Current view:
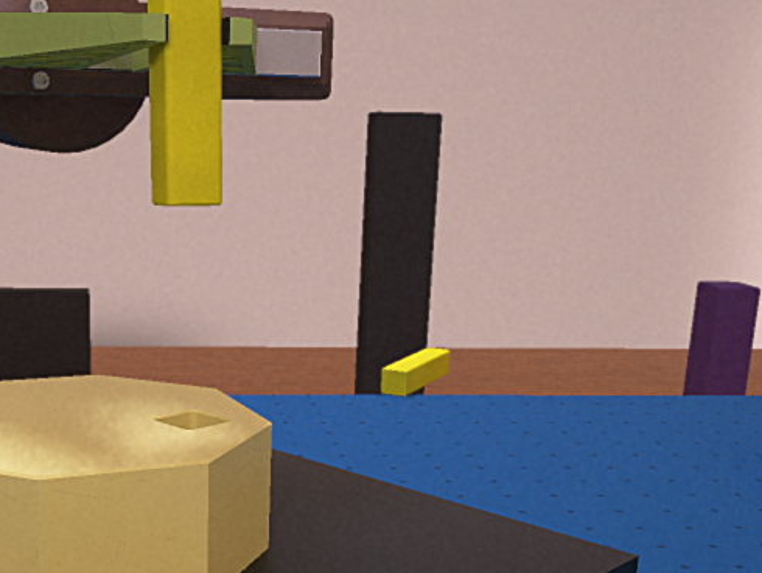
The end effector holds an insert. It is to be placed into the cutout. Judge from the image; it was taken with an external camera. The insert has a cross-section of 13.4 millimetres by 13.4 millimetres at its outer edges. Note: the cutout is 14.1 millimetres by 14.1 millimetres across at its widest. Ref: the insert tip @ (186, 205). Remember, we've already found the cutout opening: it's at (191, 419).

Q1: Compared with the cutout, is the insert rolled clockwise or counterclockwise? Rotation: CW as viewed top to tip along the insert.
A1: clockwise
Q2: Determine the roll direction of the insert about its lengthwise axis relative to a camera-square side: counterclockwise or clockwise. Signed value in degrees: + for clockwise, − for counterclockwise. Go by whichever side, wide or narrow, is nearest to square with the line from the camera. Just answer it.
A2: -19
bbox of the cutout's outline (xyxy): [150, 409, 232, 430]
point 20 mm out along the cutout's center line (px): (192, 337)
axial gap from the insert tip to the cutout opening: 51.0 mm
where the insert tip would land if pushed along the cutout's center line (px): (185, 420)
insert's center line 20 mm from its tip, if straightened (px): (187, 114)
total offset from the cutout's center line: 2.2 mm
